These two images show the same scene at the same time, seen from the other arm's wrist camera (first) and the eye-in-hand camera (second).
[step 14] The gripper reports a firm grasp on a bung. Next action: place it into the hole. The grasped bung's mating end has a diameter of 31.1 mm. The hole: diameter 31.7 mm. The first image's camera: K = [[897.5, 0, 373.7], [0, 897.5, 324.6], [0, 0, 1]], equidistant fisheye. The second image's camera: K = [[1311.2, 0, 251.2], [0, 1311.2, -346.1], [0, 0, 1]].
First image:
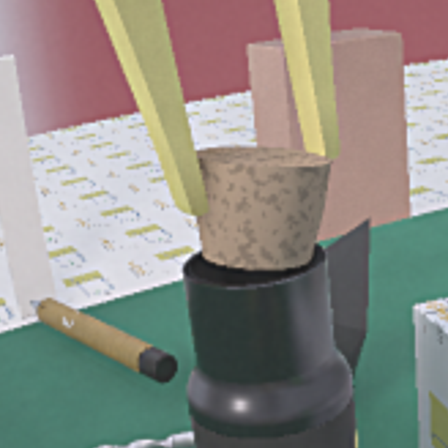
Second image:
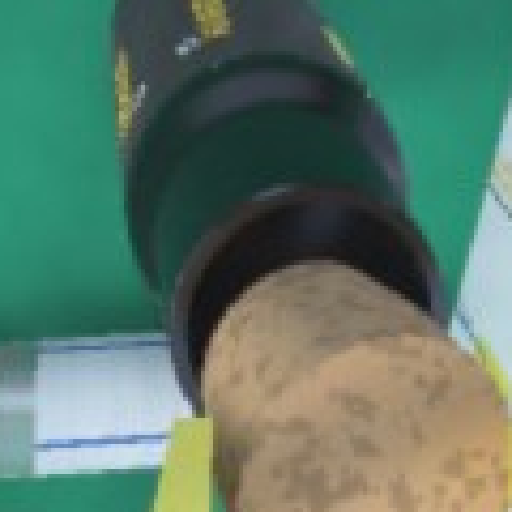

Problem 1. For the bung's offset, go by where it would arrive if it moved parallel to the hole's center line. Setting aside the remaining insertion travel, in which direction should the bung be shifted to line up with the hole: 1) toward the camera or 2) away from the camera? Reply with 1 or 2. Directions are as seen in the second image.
1
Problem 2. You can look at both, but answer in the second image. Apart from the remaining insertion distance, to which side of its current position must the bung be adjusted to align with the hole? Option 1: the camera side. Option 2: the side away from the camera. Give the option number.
1
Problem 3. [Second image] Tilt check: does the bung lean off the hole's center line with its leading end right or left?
Left
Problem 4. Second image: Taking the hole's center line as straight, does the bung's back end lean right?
Yes
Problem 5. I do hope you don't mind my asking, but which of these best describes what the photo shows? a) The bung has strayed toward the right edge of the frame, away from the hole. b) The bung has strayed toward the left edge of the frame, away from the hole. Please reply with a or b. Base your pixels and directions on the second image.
b
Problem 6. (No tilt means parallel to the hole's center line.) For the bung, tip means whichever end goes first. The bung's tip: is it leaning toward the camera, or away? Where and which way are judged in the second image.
toward
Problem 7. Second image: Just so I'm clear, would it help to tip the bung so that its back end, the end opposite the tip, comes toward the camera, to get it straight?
Yes
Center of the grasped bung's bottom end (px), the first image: [256, 254]
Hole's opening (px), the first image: [253, 259]
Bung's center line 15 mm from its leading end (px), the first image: [259, 193]
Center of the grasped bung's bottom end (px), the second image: [303, 367]
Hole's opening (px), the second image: [310, 324]
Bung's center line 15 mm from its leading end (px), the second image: [349, 438]
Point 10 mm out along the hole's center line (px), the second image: [325, 368]
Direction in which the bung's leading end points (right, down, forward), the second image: [-0.31, -0.03, 0.95]
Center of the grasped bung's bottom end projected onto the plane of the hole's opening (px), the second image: [300, 356]
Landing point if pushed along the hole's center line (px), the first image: [257, 264]
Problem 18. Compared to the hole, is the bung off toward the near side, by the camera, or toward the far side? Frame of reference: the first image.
Toward the near side, 4 mm.
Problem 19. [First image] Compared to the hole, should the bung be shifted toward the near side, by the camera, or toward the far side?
Toward the far side, 4 mm.
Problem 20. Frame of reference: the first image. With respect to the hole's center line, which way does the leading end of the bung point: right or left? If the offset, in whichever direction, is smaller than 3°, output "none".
Left
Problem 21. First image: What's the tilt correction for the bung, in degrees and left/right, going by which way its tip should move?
9° right
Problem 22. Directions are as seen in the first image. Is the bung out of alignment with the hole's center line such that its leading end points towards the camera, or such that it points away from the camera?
Towards
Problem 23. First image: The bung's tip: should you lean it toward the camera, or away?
away
